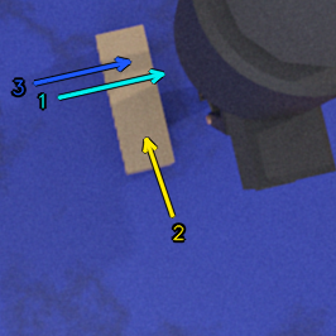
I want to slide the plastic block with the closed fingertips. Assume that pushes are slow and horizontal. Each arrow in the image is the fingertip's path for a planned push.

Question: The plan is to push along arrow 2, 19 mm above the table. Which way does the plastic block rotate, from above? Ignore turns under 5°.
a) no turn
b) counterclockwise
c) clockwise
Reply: a
